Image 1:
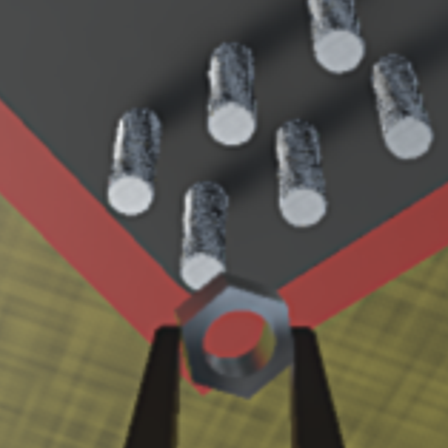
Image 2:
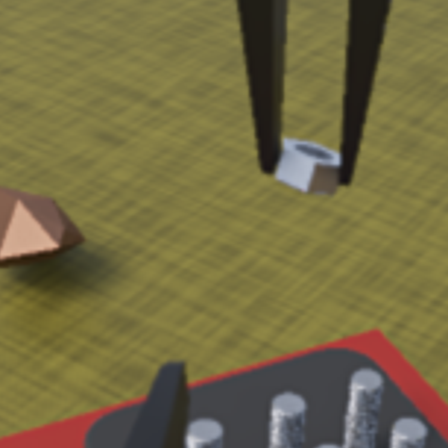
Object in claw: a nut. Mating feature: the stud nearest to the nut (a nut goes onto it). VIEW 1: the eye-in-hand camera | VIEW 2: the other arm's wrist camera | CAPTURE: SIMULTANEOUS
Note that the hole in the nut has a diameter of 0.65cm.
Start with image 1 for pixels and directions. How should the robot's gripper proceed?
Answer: Swing the nut's tail end 10 deg left and 16 deg to the far side, pivoting on its leading end. Shift the nut 1.1 mm to the far side. Then guide it straight on.

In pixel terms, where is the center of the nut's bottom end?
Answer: (229, 325)

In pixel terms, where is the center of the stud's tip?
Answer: (231, 125)

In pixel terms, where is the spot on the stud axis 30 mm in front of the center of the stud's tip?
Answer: (229, 252)

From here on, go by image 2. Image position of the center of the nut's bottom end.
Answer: (305, 182)

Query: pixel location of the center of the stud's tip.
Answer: (289, 403)

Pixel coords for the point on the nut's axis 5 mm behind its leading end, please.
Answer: (314, 152)

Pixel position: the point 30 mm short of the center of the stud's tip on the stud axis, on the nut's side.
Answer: (298, 264)

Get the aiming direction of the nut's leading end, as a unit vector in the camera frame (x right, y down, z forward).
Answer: [-0.30, 0.88, 0.37]

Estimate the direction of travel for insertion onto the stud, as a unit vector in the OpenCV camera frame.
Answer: [-0.10, 0.79, 0.61]

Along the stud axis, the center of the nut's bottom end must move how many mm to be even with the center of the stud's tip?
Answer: 44.7 mm

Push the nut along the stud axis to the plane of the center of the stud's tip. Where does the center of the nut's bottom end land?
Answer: (290, 399)

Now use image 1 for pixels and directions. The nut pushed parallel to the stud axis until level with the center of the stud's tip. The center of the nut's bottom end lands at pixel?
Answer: (232, 117)
